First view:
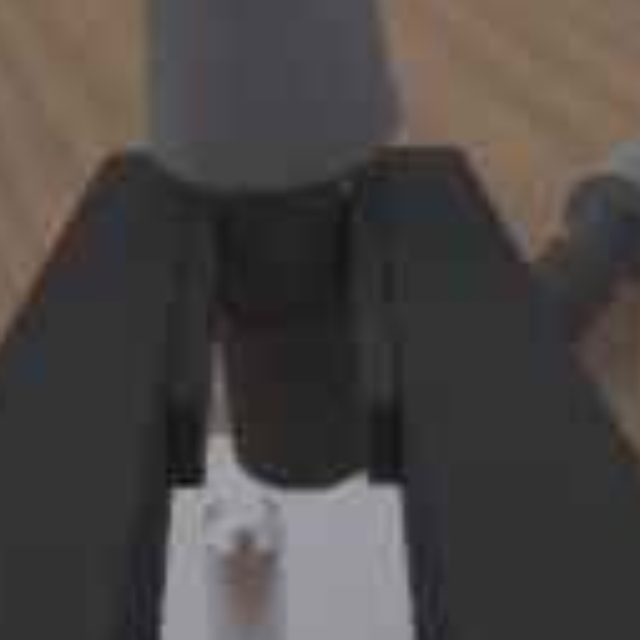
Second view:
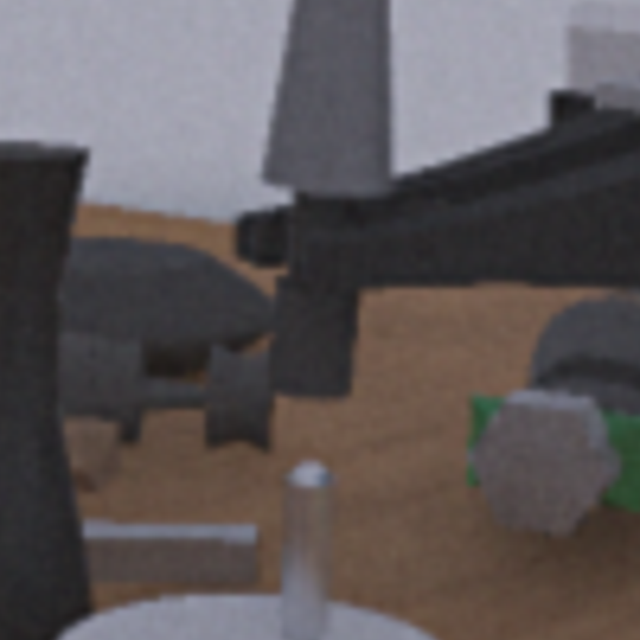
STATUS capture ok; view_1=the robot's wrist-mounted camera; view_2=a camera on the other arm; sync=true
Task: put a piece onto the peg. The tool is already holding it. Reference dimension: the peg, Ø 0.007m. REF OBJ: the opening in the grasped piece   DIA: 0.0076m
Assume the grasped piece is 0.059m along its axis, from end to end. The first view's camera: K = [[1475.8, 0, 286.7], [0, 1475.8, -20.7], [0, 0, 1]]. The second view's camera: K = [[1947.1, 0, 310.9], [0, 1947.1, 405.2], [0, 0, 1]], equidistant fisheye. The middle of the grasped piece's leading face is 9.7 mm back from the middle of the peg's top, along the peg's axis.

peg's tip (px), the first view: [242, 510]
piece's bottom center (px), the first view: [307, 439]
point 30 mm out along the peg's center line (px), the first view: [229, 208]
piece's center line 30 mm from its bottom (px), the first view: [271, 111]
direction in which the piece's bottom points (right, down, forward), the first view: [0.09, 0.91, 0.41]
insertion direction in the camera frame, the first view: [0.02, 0.91, 0.42]
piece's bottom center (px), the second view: [309, 389]
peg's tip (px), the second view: [311, 468]
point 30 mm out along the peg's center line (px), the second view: [321, 253]
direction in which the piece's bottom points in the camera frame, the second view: [-0.08, 0.96, 0.29]
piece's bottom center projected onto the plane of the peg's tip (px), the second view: [306, 456]
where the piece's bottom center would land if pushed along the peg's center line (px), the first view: [308, 532]

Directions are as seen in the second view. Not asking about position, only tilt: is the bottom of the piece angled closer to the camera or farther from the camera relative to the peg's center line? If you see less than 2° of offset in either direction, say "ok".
farther

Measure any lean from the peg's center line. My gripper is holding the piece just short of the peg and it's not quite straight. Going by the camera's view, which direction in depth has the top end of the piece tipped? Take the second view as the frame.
Toward the camera

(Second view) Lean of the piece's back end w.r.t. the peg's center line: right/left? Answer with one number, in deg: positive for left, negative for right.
-2

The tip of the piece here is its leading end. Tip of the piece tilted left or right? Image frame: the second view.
Left

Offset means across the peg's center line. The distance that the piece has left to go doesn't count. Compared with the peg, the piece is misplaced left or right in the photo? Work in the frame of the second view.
Left

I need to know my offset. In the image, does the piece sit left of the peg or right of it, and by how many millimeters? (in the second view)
Left of it, 0.8 mm

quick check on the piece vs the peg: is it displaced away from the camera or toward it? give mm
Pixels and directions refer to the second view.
away from the camera, 6.0 mm
